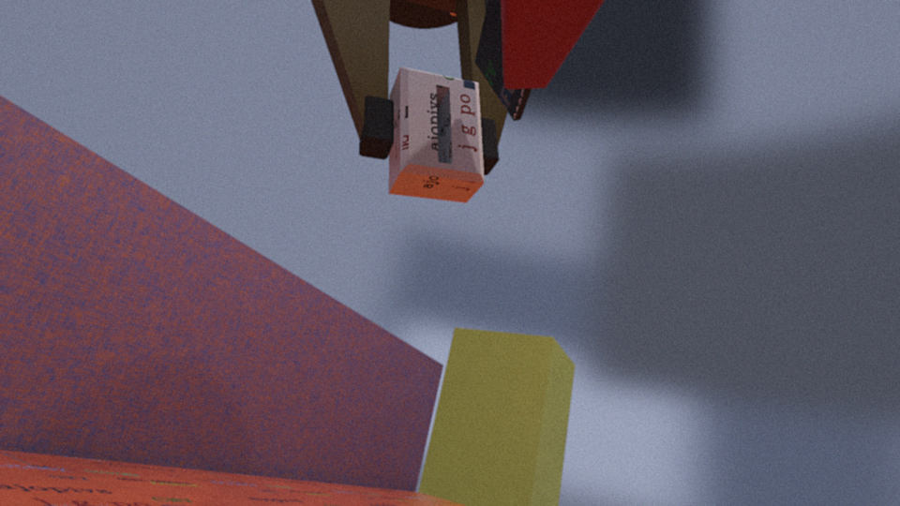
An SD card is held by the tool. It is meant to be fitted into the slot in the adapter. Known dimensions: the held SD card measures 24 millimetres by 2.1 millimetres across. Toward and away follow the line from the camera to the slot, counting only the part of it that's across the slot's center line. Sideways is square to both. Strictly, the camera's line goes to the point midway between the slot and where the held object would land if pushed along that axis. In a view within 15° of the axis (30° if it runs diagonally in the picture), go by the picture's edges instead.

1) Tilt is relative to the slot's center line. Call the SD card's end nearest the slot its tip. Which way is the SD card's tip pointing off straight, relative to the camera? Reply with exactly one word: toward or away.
toward
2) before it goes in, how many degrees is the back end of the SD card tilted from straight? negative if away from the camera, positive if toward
-6°
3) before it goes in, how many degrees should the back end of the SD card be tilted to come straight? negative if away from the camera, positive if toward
+6°
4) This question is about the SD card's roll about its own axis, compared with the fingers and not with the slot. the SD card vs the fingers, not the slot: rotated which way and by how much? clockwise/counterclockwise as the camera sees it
counterclockwise, 21°
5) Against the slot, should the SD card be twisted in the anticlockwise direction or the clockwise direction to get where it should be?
clockwise
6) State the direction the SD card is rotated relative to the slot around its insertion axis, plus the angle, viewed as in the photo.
counterclockwise, 20°
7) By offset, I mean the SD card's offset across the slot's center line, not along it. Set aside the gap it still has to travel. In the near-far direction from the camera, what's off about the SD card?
It's too far from the camera.
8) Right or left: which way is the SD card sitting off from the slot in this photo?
right
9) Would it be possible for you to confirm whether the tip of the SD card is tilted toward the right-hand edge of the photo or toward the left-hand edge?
It is tilted toward the right-hand edge.
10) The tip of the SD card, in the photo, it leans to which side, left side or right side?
right
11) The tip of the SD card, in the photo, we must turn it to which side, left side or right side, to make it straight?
left
